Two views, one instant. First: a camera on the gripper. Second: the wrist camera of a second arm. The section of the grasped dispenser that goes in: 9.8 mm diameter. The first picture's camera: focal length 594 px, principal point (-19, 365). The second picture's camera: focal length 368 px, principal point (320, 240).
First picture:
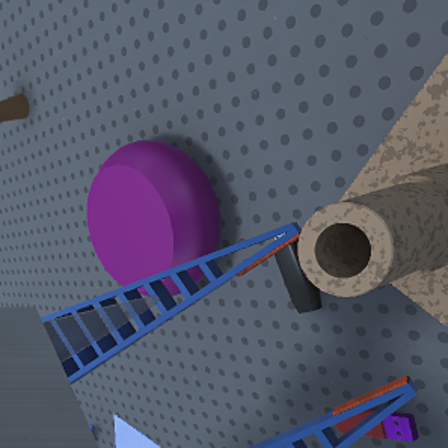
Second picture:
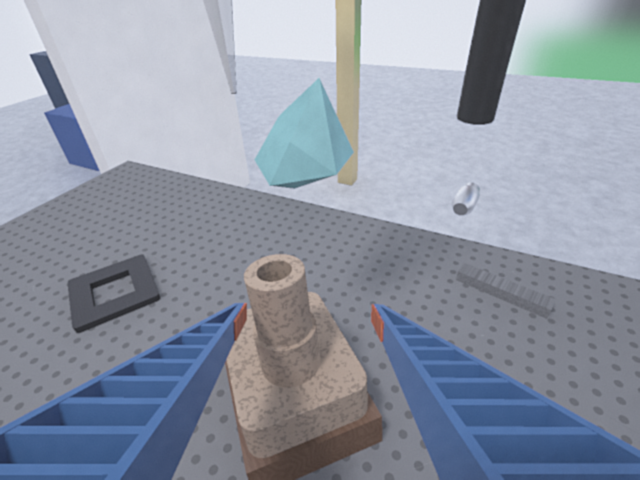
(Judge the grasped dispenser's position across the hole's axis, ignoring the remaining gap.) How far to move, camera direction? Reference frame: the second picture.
5 mm toward the camera.

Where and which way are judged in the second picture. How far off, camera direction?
5 mm too far from the camera.

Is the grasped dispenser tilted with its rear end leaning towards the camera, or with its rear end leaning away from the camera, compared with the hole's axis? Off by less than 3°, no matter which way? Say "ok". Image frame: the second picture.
towards

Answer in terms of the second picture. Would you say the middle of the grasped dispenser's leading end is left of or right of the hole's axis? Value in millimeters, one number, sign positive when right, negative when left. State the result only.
-3

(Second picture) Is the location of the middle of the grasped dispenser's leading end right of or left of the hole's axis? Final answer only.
left

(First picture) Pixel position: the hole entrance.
(341, 251)

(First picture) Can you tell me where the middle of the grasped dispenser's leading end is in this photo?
(156, 298)

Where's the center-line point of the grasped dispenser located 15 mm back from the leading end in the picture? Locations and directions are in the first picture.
(104, 320)

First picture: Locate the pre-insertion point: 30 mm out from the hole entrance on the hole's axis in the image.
(273, 276)

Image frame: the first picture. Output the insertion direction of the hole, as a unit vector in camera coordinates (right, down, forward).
[0.85, -0.30, 0.43]

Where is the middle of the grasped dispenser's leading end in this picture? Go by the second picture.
(233, 93)

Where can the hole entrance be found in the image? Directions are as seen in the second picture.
(274, 270)

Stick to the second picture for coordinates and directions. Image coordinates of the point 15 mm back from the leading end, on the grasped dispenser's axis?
(225, 44)

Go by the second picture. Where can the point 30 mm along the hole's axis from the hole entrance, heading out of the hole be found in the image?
(262, 208)

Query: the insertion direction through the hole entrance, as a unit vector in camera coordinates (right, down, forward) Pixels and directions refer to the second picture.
[0.09, 0.85, 0.51]

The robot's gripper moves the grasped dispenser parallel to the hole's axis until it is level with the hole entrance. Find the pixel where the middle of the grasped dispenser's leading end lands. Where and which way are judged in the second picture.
(267, 266)

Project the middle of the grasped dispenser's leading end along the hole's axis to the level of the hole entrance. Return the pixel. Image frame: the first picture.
(347, 233)

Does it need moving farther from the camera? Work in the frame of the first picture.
Yes.

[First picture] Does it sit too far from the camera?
No.
